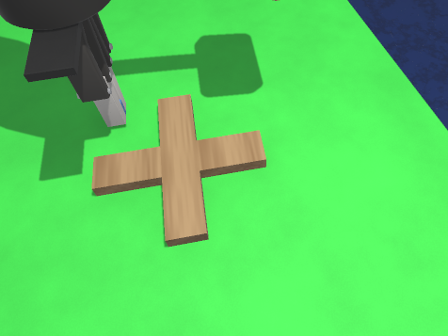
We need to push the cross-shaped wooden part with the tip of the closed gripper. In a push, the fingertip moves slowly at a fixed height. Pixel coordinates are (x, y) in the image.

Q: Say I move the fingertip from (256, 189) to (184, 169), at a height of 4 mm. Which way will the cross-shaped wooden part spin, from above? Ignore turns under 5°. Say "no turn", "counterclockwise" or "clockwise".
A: no turn
